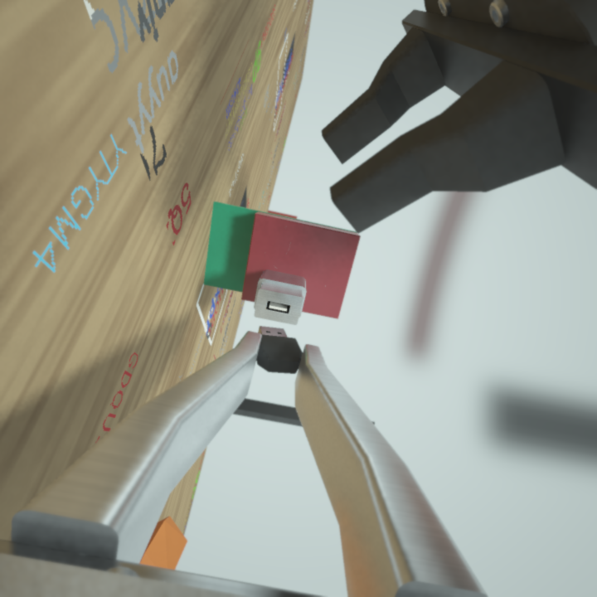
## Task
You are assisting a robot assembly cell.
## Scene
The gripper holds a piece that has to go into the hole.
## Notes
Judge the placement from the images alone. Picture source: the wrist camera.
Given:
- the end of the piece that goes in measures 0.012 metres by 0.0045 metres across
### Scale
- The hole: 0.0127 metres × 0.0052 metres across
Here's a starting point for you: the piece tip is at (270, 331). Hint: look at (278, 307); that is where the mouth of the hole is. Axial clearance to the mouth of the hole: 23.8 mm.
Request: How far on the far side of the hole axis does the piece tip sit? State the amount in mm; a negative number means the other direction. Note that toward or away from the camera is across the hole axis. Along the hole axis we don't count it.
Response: 3.3
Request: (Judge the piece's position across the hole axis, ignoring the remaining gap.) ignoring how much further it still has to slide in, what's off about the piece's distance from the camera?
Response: it's too far
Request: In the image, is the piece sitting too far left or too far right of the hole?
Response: Left
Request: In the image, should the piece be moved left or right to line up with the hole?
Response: Right
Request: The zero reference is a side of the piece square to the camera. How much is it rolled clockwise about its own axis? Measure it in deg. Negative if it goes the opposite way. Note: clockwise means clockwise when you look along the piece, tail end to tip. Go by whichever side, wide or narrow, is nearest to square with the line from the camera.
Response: 29
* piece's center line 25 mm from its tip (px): (280, 360)
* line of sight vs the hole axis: 21 degrees
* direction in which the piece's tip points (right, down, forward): [-0.23, -0.35, 0.91]
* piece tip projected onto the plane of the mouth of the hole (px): (274, 312)
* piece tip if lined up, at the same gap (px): (274, 325)
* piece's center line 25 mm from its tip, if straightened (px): (265, 358)
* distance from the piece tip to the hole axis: 3.6 mm
